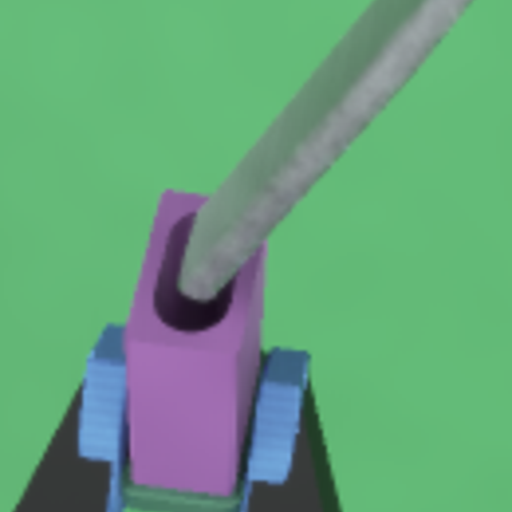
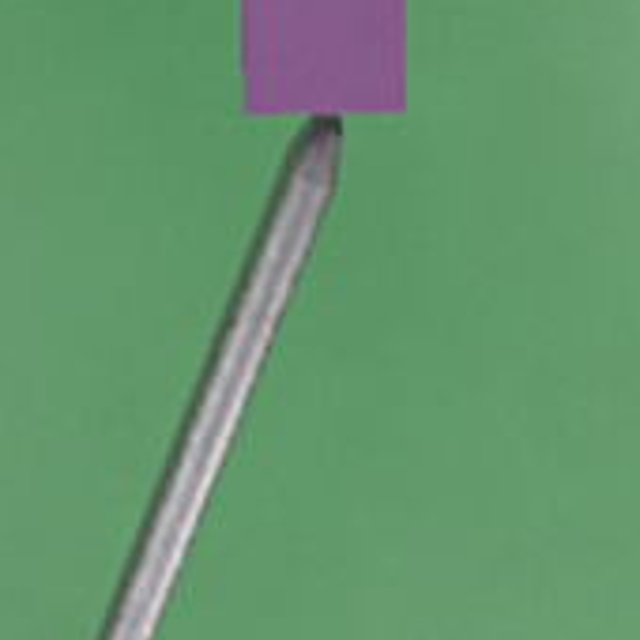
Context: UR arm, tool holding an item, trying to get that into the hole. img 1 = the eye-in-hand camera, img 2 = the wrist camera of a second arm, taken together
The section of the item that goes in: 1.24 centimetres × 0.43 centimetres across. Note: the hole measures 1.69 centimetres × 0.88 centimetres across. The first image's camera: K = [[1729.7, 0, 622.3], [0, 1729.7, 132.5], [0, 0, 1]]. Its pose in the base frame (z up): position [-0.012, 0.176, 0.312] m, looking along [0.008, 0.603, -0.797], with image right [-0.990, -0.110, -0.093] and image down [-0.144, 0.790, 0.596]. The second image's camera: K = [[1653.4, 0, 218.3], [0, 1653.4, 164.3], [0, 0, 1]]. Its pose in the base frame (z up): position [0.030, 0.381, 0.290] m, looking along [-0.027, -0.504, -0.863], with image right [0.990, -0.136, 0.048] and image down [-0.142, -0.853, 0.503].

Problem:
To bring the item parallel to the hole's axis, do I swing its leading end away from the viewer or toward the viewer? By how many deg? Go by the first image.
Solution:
5 degrees toward
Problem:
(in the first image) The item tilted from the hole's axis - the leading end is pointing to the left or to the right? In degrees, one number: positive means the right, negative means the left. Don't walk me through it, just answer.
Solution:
-21
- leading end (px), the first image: (193, 268)
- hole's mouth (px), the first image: (199, 269)
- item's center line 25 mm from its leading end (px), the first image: (283, 164)
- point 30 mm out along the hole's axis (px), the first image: (200, 111)
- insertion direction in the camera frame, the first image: [-0.19, 0.60, 0.77]
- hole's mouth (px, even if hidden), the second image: (324, 83)
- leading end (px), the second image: (328, 121)
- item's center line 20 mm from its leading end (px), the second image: (246, 328)
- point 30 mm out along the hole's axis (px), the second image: (328, 407)
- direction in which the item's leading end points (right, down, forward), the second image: [0.34, -0.90, -0.27]
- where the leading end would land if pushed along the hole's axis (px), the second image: (328, 88)
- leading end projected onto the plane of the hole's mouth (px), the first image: (193, 281)
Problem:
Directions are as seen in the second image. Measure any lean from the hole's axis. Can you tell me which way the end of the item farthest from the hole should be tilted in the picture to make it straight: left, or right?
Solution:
Right
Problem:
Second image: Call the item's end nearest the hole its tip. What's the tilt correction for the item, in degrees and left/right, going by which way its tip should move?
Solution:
22° left
